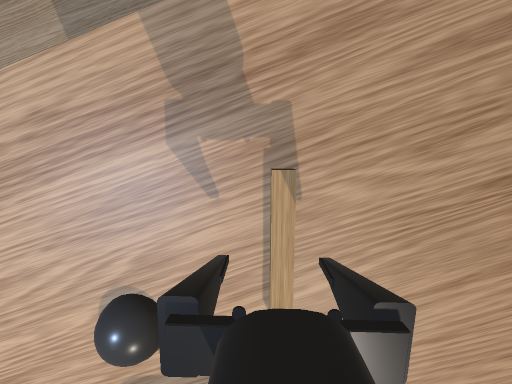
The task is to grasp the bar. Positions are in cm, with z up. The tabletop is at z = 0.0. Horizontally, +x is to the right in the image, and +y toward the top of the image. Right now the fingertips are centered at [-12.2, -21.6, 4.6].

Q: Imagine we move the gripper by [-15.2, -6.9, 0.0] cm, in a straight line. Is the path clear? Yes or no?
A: Yes
